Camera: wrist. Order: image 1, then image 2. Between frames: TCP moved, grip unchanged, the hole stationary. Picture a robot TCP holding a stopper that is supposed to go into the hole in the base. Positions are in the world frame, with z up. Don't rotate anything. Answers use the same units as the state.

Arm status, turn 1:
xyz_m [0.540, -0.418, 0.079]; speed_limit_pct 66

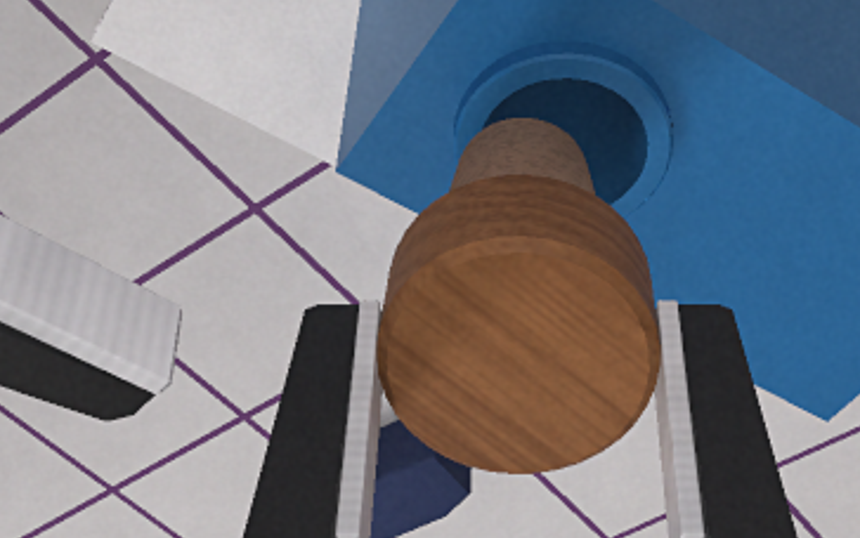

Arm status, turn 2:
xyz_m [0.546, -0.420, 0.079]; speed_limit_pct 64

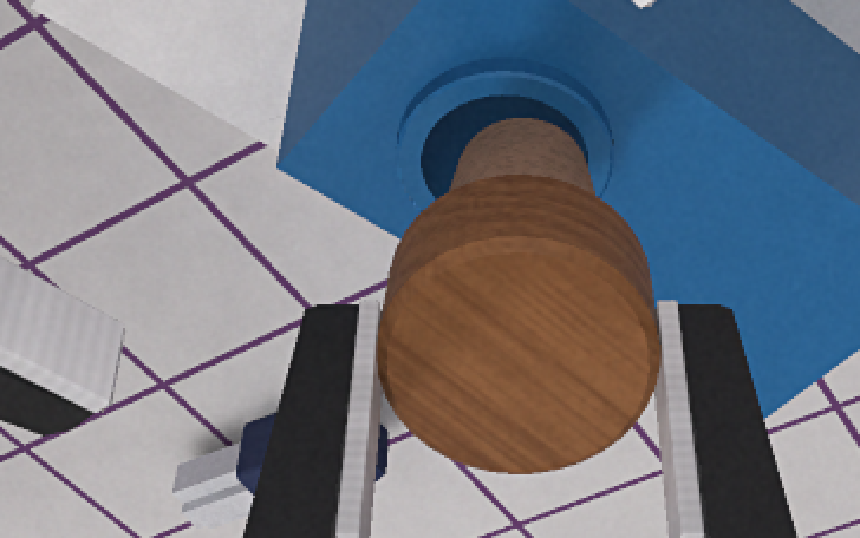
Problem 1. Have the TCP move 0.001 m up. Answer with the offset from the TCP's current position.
[0.000, 0.000, 0.001]
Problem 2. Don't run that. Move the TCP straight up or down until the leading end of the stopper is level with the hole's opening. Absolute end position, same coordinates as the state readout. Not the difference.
[0.546, -0.420, 0.075]
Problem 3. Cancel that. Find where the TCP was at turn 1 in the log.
[0.540, -0.418, 0.079]
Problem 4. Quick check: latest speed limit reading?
64%
